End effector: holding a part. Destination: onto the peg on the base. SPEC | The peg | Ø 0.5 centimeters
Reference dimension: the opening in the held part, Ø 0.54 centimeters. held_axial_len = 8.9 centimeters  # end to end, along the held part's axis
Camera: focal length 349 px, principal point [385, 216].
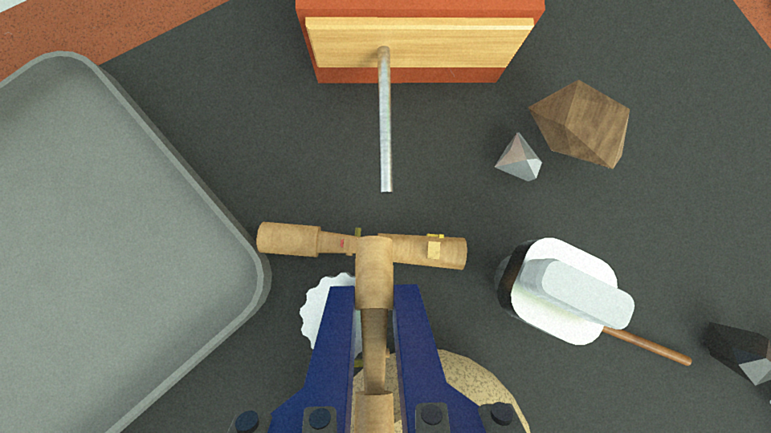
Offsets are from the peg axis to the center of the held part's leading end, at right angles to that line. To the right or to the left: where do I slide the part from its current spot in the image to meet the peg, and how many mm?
To the right, 5 mm
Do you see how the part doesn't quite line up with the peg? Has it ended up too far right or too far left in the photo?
It's ended up too far left.
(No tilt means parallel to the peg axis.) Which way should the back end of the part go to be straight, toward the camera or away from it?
Away from the camera, by 12.1°.
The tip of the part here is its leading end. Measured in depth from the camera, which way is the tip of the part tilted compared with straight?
Away from the camera
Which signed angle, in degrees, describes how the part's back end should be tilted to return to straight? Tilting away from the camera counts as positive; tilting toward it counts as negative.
+12.1°
